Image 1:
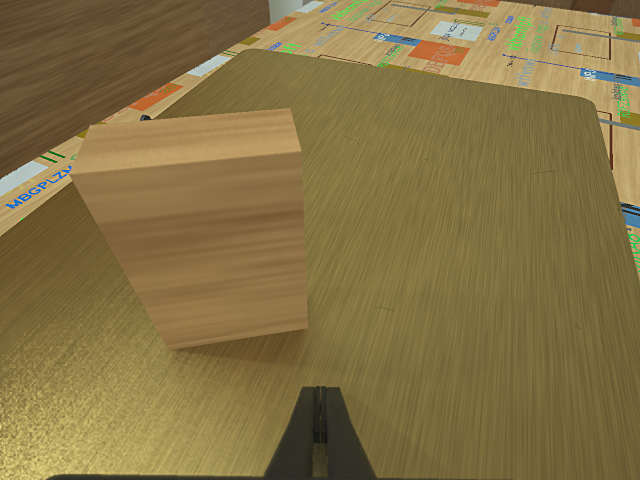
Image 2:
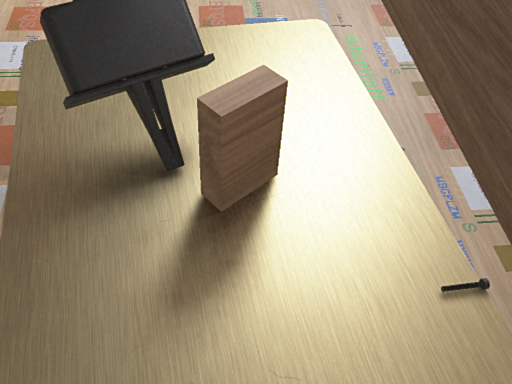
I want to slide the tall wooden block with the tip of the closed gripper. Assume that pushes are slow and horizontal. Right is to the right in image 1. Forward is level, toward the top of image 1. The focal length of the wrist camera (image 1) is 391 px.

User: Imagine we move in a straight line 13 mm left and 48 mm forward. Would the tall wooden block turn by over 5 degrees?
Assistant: Yes.

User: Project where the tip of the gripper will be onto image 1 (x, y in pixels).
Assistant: (292, 291)

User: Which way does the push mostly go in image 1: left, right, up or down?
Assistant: up
